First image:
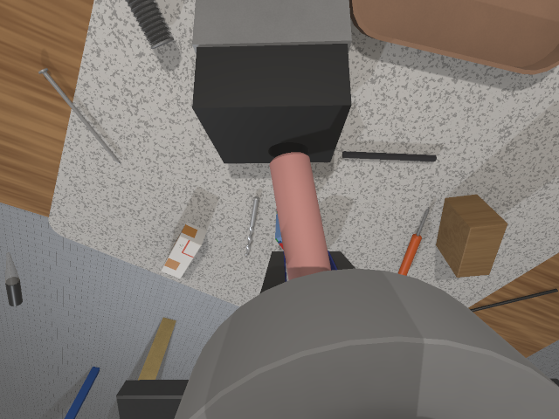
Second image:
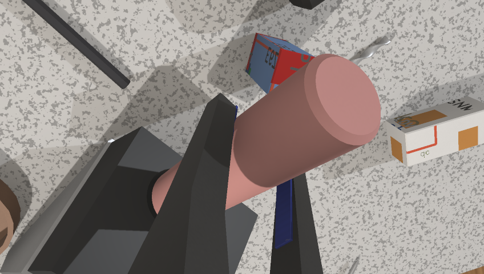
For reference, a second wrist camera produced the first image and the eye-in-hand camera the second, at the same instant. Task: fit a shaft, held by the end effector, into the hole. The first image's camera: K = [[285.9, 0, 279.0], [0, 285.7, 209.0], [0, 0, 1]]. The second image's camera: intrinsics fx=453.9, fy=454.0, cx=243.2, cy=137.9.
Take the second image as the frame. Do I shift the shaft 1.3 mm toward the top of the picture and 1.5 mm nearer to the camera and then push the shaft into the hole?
No. That move goes the wrong way. Swing the shaft's tail end 8.6° toward the bottom of the picture and 4.6° further from the camera, pivoting on its tip. Move the shaft 1.3 mm toward the top of the picture and 1.5 mm further from the camera. Then guide it straight in.
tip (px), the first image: [288, 159]
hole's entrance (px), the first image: [288, 151]
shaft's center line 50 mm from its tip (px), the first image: [302, 235]
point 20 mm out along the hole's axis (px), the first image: [288, 180]
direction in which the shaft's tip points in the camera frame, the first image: [-0.16, -0.97, 0.17]
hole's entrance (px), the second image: [173, 197]
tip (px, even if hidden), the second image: [178, 199]
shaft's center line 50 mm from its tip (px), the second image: [234, 165]
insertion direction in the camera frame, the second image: [-0.62, 0.22, 0.76]
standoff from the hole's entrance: 6.1 mm
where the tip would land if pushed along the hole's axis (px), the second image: [171, 201]
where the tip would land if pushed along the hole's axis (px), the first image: [288, 150]
